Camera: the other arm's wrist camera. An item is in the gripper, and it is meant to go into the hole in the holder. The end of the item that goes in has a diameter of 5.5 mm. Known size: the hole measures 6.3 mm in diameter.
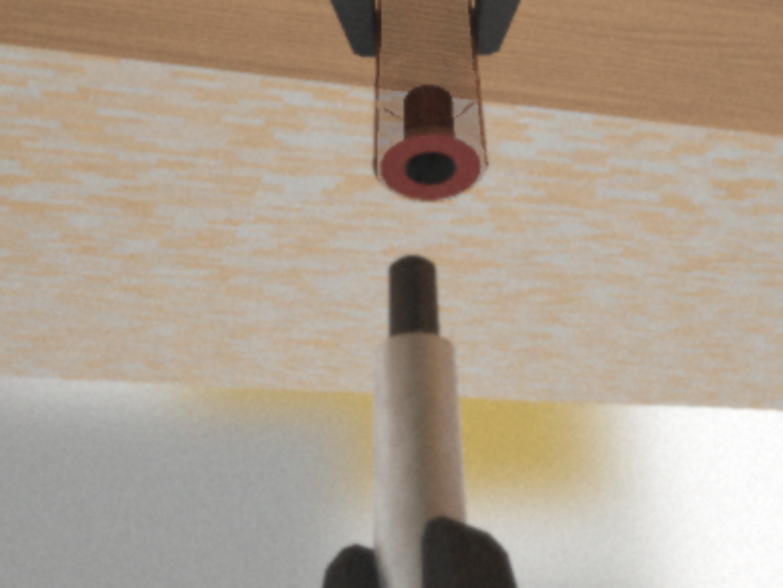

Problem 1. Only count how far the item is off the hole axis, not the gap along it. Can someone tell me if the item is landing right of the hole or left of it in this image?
It's landing left of it.
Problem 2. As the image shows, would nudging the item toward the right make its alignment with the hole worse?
No
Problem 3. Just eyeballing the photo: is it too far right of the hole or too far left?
It's too far left.
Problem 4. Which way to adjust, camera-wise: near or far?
Near.
